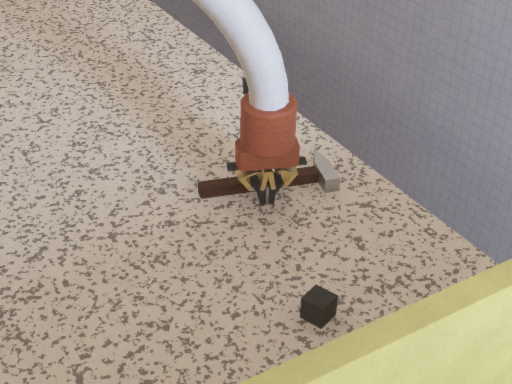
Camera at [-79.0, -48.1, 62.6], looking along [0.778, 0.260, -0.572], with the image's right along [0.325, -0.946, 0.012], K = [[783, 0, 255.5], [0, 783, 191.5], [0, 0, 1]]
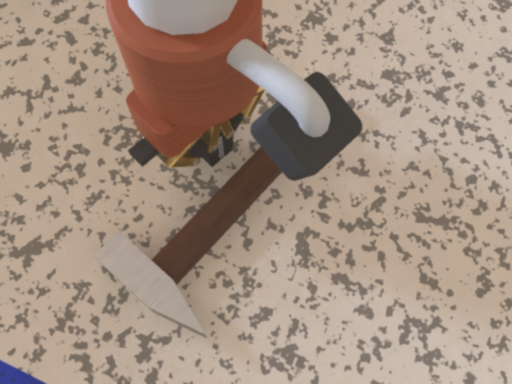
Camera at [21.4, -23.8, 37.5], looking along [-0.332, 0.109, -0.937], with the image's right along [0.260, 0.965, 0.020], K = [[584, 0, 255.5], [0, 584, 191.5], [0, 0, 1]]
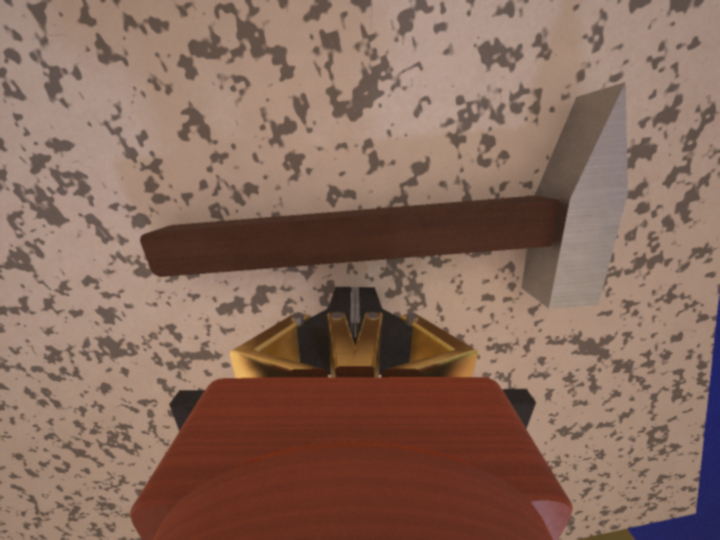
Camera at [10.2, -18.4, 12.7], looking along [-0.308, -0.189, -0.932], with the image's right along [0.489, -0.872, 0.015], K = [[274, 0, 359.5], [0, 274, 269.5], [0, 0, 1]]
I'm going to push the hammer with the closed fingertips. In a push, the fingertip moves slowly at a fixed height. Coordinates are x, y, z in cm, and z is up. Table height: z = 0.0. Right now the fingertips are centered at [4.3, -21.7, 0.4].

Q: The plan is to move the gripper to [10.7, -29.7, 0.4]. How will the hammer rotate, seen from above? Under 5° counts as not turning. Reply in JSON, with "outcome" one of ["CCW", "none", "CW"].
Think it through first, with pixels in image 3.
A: The push goes from [355, 307] to [562, 276].
In image 3, it goes mostly right.
The center of mass is at [544, 227]. Projected to the push's height, it's at [535, 224].
The push's line passes below the center of mass.
Pushing right, below the center of mass, turns it counterclockwise.
Answer: {"outcome": "CCW"}

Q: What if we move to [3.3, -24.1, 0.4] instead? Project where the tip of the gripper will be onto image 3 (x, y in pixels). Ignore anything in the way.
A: [386, 340]

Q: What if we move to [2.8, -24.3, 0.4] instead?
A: [385, 348]
